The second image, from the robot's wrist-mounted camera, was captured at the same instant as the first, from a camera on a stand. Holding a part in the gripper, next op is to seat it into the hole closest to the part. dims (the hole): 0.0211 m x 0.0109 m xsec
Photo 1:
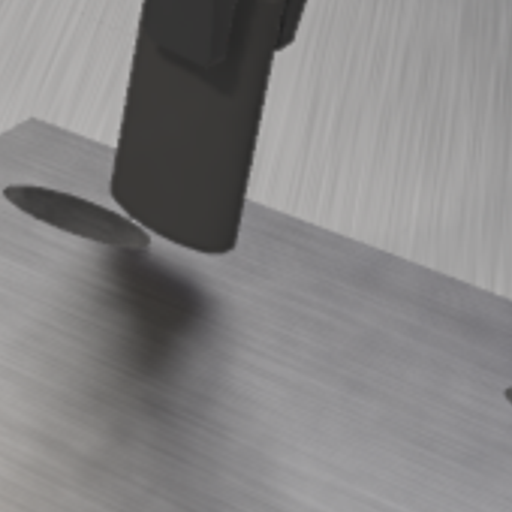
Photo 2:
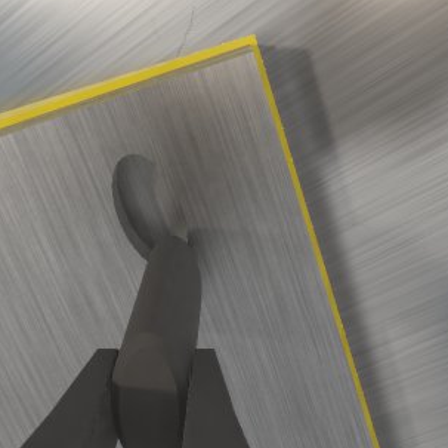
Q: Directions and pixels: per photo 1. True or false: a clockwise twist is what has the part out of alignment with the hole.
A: True
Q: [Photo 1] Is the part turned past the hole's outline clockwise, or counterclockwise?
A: clockwise
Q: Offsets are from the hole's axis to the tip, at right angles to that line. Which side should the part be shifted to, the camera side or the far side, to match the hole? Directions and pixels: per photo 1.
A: The far side, 4.6 mm.
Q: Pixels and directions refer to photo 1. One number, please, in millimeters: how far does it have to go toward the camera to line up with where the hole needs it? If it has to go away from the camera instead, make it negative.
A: -4.6 mm
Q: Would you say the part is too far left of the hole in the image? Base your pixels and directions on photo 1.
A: No
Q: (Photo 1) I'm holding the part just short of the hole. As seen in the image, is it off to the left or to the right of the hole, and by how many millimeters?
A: To the right, 11.7 mm
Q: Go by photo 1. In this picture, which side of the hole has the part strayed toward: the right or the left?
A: It has strayed toward the right.
